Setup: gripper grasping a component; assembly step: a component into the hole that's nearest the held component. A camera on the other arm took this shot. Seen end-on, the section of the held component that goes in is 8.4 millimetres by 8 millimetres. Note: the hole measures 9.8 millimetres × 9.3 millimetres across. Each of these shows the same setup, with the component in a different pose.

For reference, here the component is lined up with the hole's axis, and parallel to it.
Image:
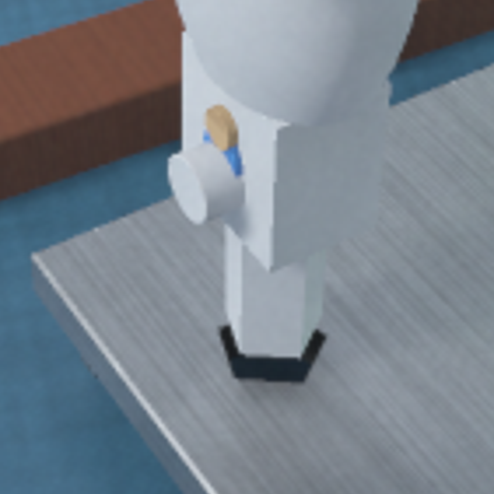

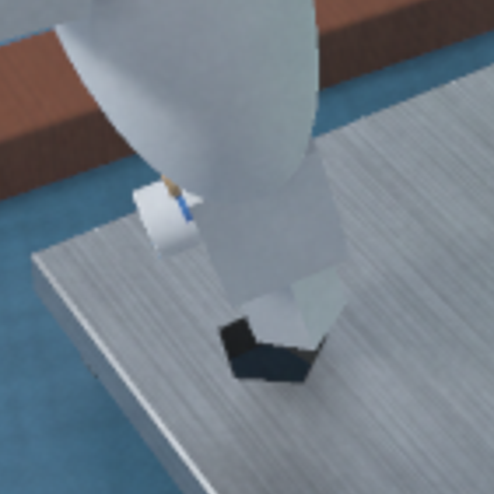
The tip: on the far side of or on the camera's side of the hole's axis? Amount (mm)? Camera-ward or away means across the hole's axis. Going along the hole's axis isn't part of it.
far side, 0.8 mm
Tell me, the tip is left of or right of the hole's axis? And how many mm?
right, 2.1 mm
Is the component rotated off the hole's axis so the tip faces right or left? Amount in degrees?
right, 12°
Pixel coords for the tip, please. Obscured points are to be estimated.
(296, 312)
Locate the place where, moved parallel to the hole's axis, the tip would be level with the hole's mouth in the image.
(295, 339)

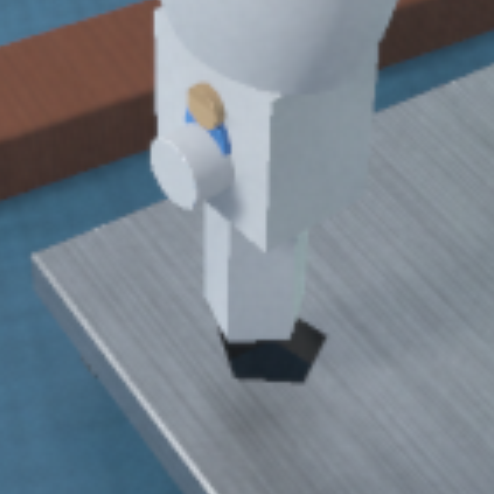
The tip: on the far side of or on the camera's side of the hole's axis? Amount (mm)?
camera's side, 2.2 mm
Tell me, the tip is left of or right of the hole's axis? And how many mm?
left, 1.5 mm
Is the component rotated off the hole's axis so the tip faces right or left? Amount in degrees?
0°
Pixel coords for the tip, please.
(255, 310)
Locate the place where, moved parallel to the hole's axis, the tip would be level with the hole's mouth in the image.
(253, 363)

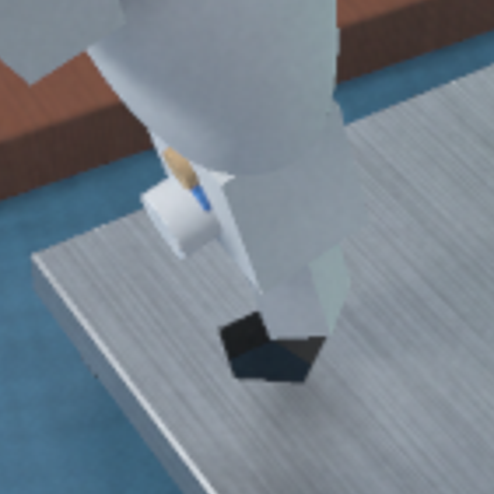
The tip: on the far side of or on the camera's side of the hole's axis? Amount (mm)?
camera's side, 0.3 mm
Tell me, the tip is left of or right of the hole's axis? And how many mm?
right, 2.5 mm
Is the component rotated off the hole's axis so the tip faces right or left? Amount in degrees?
right, 12°
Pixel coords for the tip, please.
(302, 302)
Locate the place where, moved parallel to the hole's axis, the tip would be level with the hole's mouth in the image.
(300, 349)
